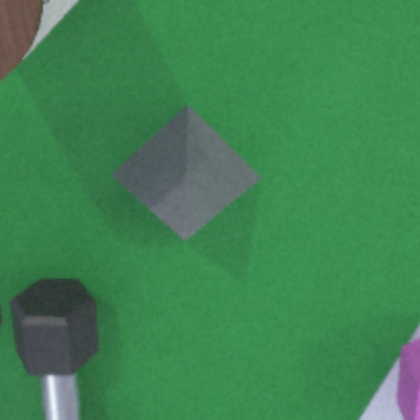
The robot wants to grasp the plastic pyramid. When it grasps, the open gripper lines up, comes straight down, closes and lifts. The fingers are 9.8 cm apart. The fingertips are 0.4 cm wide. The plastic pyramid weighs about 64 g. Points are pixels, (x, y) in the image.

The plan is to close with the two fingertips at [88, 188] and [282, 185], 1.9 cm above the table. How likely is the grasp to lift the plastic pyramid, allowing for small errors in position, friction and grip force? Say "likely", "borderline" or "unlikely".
borderline
